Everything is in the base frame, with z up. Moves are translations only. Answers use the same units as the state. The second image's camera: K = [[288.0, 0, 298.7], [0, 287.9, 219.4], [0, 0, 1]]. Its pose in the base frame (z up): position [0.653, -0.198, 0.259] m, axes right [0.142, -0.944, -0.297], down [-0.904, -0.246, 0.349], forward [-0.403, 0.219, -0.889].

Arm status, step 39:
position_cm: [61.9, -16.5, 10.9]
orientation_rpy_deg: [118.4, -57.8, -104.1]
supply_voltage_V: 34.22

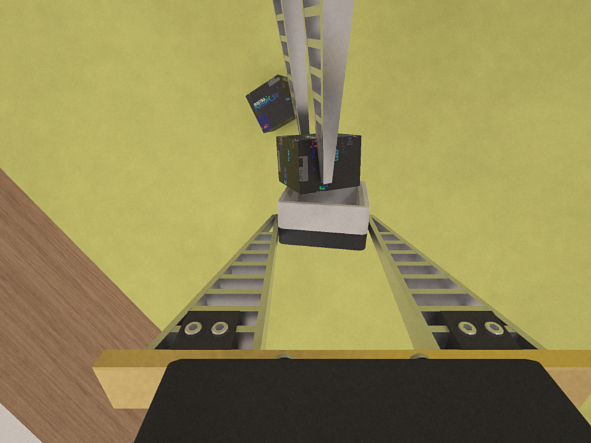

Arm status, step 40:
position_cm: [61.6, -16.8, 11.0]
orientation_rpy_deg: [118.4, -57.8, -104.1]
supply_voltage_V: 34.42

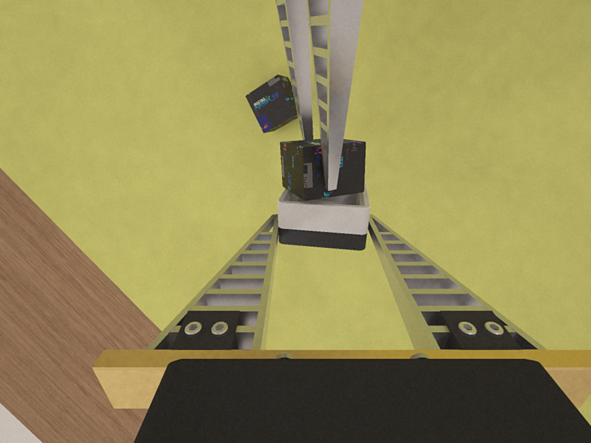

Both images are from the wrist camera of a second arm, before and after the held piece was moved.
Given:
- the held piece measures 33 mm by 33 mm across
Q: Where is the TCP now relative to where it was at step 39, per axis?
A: [-0.3, -0.3, 0.1]
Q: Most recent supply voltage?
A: 34.42 V
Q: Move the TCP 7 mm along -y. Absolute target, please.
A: [61.6, -17.5, 11.0]
